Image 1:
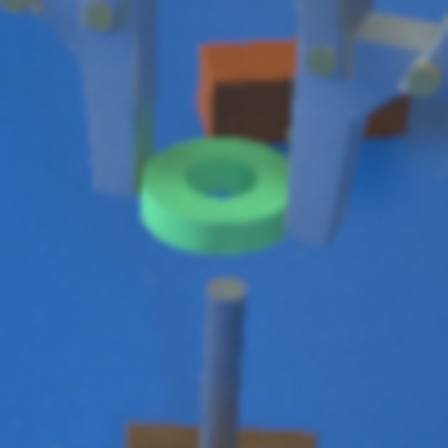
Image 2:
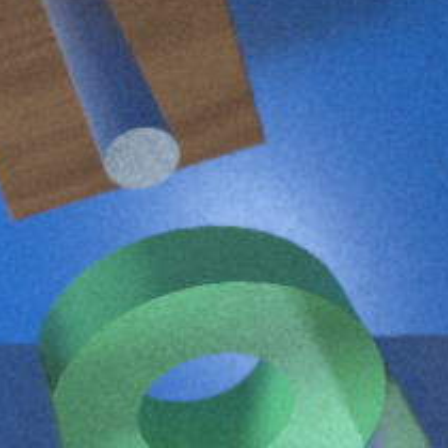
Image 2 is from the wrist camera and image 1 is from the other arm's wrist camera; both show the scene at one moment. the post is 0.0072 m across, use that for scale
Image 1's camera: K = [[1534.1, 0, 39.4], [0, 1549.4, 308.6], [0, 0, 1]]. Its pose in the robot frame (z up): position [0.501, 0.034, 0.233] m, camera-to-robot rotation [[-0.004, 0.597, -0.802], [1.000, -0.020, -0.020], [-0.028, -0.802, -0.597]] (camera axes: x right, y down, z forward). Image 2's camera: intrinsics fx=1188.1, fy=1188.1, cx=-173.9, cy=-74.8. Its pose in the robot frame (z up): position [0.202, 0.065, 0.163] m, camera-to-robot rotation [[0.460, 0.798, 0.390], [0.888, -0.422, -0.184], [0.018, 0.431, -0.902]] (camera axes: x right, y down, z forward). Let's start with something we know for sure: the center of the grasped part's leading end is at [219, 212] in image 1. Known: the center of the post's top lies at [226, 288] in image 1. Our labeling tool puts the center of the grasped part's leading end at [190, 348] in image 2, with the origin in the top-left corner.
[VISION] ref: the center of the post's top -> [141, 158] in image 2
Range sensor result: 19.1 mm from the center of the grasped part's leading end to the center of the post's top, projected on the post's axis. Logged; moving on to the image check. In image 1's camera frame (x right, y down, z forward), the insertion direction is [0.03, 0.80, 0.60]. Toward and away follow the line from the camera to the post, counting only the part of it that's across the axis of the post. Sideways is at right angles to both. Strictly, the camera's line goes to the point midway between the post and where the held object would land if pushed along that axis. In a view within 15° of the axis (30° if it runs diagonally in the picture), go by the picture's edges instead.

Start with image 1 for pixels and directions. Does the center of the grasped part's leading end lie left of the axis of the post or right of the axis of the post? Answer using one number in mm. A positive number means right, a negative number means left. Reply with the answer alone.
-2.0

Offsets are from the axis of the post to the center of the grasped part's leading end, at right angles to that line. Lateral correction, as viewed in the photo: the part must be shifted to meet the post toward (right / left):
Right

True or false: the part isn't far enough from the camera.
True

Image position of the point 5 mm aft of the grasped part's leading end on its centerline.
[220, 186]

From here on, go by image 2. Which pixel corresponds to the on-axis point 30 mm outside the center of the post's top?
[247, 408]

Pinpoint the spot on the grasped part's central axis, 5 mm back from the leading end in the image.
[209, 395]

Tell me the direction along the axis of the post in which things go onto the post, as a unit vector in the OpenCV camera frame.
[-0.02, -0.43, 0.90]

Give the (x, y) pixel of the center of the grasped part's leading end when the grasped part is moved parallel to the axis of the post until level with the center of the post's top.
[133, 201]

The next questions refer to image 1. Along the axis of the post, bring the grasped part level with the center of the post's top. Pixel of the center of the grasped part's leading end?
[214, 303]

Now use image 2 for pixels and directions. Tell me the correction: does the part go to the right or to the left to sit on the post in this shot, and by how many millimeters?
To the right, 2.3 millimeters
